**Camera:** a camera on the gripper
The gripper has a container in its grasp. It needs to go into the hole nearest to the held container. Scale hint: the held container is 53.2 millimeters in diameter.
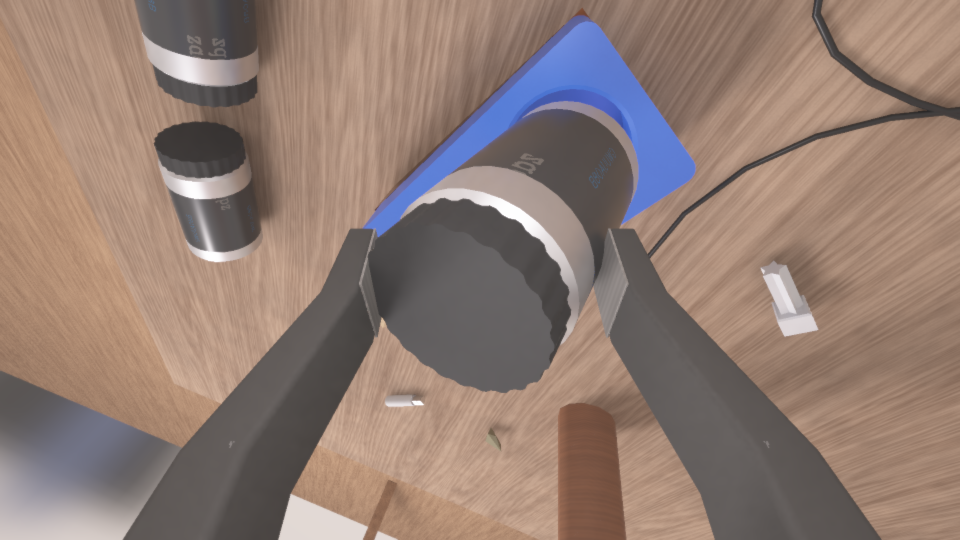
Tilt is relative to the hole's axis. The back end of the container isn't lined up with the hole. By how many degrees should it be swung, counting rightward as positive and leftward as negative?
+19.5°
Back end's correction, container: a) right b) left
a
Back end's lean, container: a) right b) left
b
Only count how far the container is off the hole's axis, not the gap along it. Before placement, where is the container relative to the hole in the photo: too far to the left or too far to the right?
It's too far to the left.
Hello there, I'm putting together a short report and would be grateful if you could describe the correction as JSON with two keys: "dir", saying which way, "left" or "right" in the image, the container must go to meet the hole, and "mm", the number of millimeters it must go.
{"dir": "right", "mm": 0.8}
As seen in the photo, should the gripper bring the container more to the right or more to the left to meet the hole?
It should bring it more to the right.
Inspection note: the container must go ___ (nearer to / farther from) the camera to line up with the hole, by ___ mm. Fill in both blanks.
Farther from, 5.1 mm
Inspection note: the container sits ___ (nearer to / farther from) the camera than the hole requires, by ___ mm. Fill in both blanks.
Nearer to, 5.1 mm
